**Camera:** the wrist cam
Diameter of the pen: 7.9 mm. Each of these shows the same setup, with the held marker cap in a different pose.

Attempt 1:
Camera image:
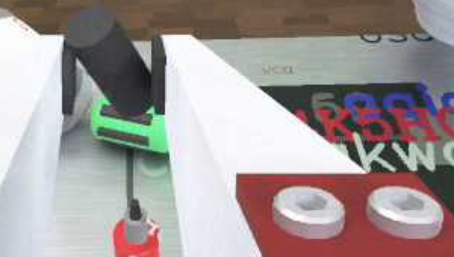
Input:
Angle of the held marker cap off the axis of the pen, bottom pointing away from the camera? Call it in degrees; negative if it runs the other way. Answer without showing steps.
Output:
+5
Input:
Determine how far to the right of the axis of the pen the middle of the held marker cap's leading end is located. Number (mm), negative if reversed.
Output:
+1.6
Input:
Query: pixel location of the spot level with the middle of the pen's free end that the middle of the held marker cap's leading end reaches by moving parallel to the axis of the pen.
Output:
(140, 202)
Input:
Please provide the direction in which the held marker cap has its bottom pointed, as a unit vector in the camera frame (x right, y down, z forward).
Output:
[0.41, 0.64, 0.65]
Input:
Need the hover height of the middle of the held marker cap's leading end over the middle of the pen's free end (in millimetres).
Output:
46.2

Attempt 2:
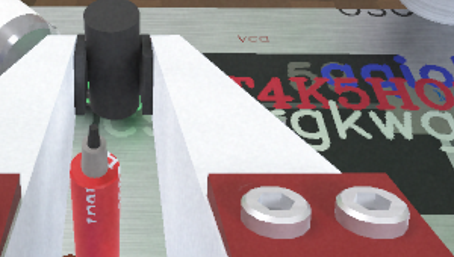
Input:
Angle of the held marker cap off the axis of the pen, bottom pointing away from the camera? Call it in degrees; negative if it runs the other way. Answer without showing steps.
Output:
0
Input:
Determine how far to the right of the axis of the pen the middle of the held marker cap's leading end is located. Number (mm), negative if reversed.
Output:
+5.8
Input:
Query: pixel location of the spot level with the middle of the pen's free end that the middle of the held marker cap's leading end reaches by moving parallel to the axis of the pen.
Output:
(115, 144)
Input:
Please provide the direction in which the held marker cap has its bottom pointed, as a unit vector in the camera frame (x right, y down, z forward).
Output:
[0.04, 0.77, 0.63]
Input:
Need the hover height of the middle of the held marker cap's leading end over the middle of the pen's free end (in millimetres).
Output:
16.2

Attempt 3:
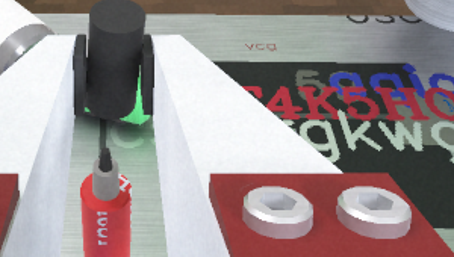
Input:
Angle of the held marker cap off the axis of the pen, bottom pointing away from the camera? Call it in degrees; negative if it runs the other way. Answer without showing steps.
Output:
0
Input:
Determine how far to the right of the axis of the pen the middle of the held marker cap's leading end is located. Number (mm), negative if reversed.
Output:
+1.5
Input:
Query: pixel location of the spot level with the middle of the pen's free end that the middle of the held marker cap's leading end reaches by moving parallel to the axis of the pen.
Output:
(110, 149)
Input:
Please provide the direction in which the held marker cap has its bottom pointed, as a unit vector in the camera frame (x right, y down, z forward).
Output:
[-0.05, 0.76, 0.64]
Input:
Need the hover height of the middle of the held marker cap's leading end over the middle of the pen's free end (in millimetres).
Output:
18.9

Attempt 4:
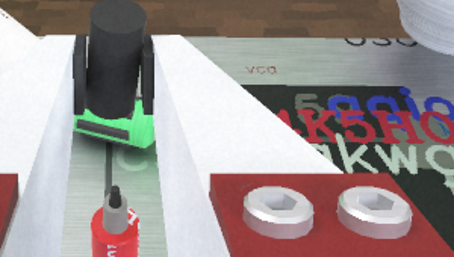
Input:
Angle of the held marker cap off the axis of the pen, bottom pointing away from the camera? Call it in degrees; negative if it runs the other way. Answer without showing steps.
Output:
0
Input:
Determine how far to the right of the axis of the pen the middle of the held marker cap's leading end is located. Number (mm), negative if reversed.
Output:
-1.3
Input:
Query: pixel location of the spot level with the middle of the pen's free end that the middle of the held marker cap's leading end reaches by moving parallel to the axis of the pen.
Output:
(110, 188)
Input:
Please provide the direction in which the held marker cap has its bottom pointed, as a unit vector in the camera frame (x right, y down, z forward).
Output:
[-0.06, 0.76, 0.64]
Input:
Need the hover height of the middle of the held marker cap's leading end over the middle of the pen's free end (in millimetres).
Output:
35.9

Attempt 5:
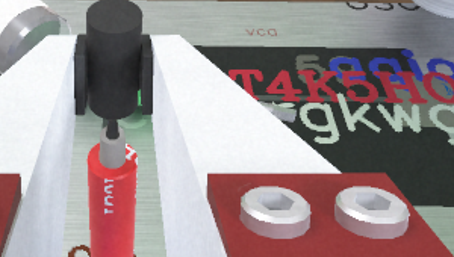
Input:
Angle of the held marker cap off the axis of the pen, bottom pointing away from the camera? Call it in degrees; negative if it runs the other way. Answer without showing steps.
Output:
0
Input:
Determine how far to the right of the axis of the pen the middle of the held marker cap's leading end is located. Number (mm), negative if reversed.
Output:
+0.1
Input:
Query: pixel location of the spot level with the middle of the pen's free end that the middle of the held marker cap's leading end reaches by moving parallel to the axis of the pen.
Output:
(112, 141)
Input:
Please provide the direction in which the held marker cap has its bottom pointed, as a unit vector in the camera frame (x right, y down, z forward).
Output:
[0.00, 0.77, 0.64]
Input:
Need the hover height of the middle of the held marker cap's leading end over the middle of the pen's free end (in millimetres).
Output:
15.4

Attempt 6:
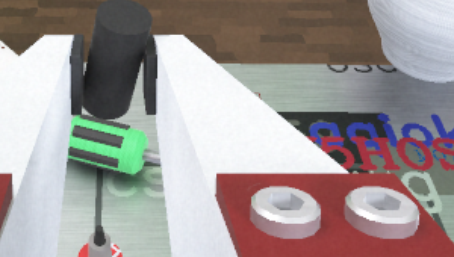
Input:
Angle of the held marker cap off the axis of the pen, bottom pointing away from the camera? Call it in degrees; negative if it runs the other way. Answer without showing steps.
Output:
+1
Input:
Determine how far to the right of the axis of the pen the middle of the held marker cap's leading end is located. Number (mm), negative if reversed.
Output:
+2.3
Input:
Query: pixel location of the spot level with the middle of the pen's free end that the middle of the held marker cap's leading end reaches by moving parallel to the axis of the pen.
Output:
(106, 231)
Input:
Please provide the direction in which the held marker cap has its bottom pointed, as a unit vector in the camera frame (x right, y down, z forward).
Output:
[-0.16, 0.75, 0.64]
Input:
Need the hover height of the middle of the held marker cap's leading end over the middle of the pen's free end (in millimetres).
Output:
58.3

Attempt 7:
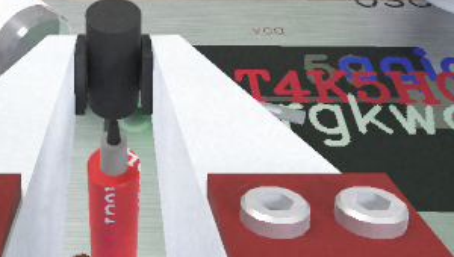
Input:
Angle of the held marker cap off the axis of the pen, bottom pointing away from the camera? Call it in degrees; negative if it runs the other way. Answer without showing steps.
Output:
0
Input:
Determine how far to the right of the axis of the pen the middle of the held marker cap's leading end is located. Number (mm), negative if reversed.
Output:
0.0
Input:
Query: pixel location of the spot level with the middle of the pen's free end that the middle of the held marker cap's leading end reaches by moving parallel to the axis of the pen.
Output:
(113, 122)
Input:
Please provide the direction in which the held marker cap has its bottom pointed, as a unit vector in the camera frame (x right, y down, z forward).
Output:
[0.01, 0.77, 0.64]
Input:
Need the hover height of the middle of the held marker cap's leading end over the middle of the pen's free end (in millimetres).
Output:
7.8

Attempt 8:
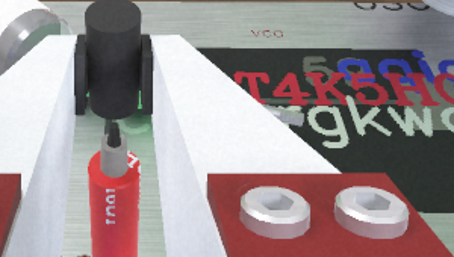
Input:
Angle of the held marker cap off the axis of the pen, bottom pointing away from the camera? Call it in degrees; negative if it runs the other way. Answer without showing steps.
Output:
0
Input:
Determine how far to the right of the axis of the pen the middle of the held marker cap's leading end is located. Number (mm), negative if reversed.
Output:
0.0
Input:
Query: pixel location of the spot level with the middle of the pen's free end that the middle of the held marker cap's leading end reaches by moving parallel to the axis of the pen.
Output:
(114, 130)
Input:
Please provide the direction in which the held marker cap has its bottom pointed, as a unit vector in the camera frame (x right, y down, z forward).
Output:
[0.02, 0.77, 0.64]
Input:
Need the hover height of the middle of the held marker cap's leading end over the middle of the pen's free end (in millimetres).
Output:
10.6
